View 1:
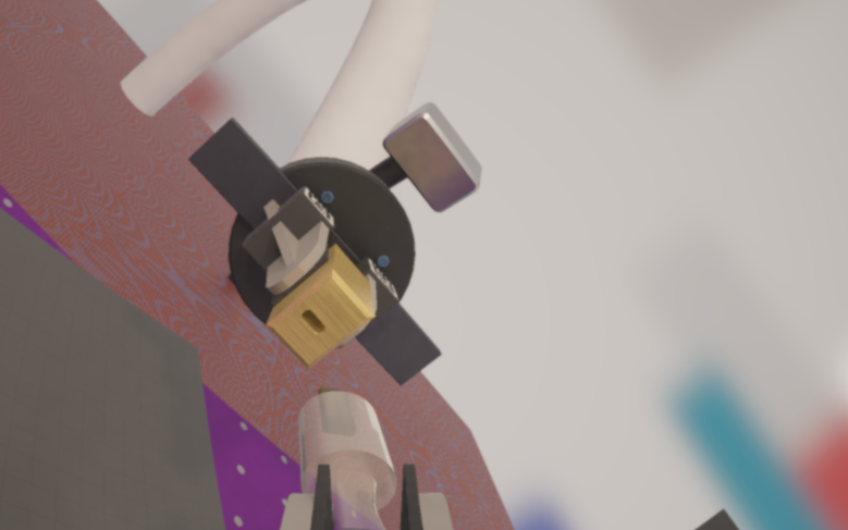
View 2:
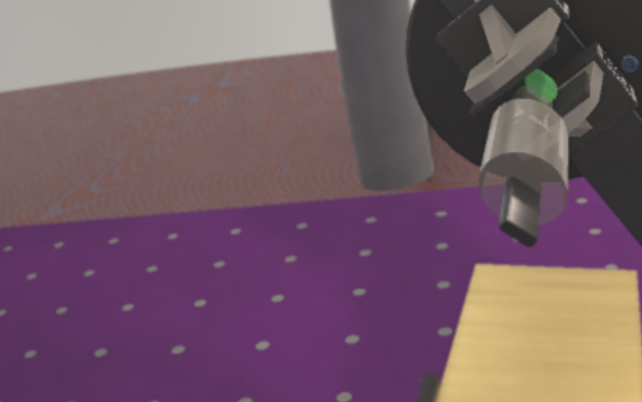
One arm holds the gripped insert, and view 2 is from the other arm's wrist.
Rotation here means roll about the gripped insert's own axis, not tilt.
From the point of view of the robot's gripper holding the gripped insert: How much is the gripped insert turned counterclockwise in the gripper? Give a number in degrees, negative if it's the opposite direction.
-14
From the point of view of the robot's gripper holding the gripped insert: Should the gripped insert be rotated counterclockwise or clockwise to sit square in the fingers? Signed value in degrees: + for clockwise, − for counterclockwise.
-14
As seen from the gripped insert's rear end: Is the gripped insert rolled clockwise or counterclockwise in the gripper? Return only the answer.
Clockwise
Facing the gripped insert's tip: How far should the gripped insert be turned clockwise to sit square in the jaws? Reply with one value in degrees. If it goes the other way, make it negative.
14
